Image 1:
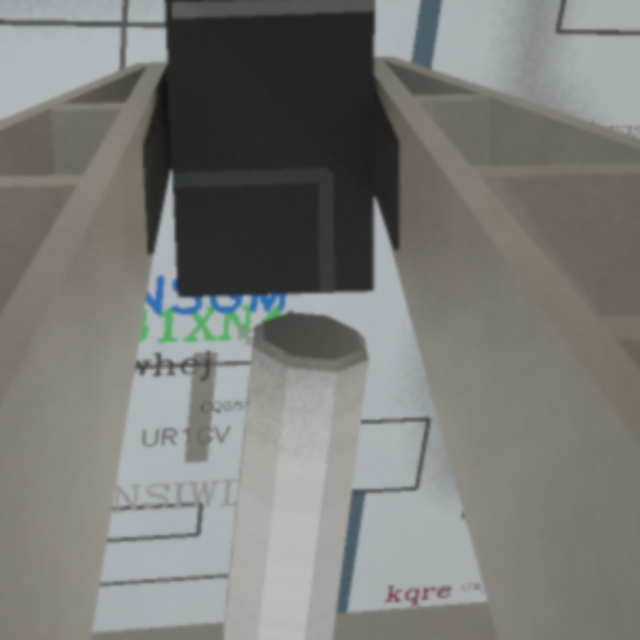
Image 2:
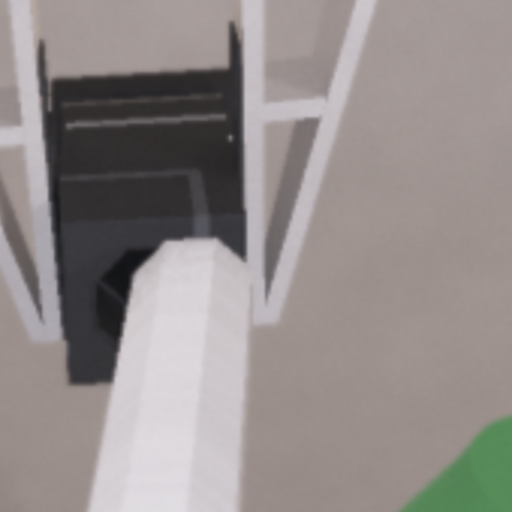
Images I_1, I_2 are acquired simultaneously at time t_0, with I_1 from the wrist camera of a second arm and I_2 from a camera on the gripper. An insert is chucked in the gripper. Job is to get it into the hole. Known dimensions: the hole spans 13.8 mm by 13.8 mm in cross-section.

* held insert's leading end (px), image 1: (311, 335)
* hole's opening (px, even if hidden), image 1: (269, 257)
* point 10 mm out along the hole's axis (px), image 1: (271, 334)
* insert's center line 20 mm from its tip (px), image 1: (293, 486)
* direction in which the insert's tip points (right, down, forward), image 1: [0.08, -0.97, -0.24]
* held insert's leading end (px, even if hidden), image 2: (194, 289)
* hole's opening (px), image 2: (154, 304)
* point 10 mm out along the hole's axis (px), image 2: (157, 343)
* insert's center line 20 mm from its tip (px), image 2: (183, 374)
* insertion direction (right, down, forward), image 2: [0.05, -0.58, 0.81]
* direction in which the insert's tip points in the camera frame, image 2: [0.17, -0.59, 0.79]
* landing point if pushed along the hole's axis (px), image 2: (190, 261)
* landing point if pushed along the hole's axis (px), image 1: (310, 274)
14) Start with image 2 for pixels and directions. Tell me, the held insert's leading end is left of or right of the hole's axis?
right
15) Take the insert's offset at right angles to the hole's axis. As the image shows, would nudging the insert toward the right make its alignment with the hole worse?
Yes
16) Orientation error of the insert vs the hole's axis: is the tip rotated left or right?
right
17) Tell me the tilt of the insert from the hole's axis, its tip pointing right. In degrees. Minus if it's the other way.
7
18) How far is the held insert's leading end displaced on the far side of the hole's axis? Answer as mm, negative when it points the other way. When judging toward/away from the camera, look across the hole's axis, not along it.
-5
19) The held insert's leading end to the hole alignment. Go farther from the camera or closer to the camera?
farther
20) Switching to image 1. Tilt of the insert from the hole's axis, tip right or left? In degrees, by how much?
7 degrees right
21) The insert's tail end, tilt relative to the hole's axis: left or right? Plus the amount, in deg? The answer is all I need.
7 degrees left
